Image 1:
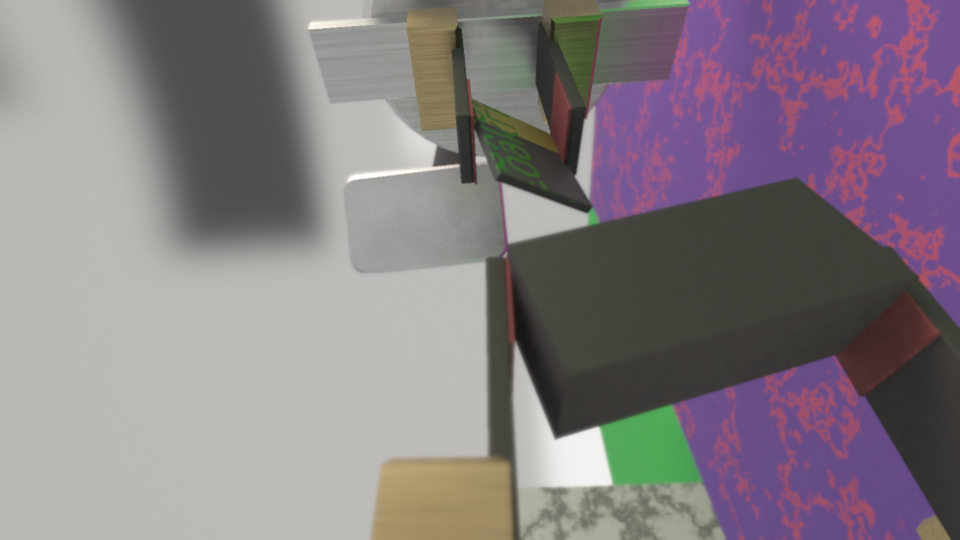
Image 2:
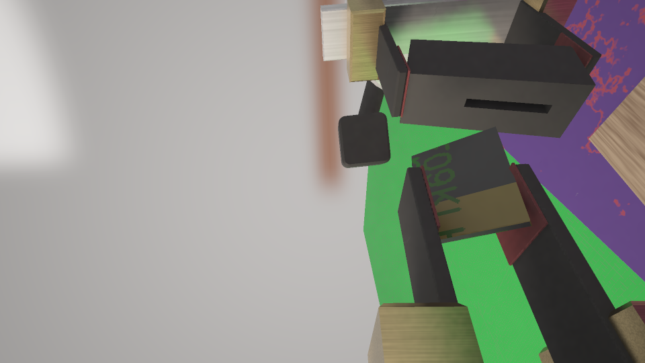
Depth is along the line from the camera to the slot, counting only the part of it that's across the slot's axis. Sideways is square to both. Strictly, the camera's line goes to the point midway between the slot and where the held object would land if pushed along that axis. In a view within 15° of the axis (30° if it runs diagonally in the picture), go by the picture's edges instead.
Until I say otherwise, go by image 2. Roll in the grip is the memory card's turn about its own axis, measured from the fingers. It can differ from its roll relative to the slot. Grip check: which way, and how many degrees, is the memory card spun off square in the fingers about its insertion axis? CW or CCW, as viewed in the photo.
CCW 32°
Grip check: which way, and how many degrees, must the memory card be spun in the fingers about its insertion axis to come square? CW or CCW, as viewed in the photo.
CW 32°
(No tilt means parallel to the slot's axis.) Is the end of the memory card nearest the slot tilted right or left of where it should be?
left
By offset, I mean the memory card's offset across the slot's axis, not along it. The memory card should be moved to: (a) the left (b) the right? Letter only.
b
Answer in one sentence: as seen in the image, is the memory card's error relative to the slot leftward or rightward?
Its error is leftward.
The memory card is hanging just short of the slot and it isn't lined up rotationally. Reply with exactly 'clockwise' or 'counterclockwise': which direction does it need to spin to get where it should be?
clockwise
